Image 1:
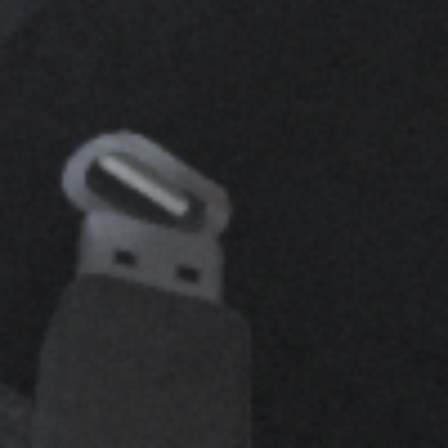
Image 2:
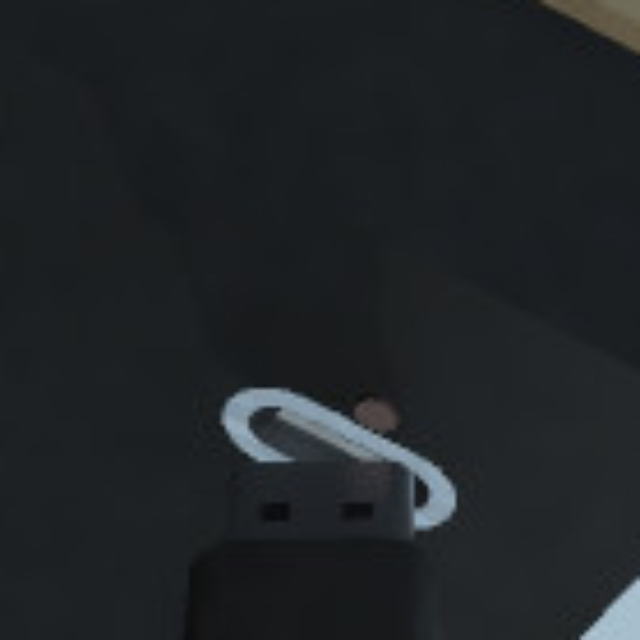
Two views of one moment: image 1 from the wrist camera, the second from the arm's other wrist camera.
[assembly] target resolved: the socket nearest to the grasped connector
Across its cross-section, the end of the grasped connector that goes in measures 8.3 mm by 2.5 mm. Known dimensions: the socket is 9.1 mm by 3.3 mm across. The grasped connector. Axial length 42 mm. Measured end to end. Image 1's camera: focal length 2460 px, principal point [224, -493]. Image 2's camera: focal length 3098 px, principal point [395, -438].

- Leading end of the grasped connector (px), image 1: [152, 237]
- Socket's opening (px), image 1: [147, 195]
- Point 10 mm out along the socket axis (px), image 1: [190, 320]
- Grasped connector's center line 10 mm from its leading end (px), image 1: [144, 376]
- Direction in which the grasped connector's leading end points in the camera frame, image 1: [0.02, -0.47, 0.88]
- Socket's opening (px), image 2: [339, 458]
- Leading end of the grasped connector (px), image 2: [321, 477]
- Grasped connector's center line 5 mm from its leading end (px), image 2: [317, 561]
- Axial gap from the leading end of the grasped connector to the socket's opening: 2.1 mm
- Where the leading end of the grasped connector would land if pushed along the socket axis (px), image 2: [334, 440]
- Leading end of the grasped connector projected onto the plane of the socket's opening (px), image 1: [143, 212]
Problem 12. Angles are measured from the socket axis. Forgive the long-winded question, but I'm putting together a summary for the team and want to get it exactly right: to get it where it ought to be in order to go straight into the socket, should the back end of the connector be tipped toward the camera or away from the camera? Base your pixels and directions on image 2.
Away
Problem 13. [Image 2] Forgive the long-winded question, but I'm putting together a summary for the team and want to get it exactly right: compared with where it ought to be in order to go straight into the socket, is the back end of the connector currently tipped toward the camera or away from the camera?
Toward
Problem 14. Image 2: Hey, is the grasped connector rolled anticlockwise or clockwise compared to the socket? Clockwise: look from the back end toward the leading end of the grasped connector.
Anticlockwise
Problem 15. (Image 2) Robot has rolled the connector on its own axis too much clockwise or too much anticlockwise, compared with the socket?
anticlockwise
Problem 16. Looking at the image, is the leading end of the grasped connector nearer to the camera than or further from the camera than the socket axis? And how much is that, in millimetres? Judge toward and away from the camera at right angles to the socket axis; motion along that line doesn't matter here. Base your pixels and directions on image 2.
1.1 mm nearer
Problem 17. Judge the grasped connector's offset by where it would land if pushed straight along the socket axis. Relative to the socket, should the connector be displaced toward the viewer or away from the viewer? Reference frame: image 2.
Away from the viewer
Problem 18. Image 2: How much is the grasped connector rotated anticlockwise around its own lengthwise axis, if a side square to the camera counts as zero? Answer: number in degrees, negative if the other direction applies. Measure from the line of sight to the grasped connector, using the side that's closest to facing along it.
5
